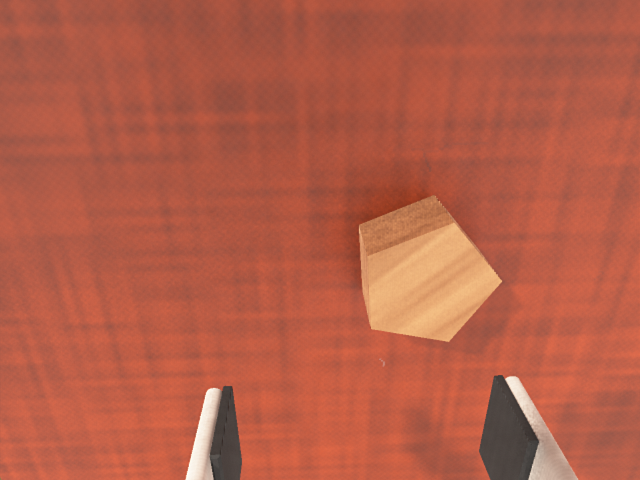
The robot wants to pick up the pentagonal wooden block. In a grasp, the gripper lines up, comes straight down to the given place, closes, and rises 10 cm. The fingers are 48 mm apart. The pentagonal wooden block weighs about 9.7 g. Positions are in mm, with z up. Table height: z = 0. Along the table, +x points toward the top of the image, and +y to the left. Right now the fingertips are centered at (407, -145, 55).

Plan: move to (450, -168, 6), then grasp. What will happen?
The fingers miss it, and close on air.

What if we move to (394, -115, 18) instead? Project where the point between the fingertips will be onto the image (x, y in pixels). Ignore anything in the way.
(232, 352)

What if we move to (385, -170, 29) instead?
(438, 397)

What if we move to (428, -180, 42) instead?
(532, 287)

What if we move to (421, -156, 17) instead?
(388, 259)

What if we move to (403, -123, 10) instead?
(264, 304)
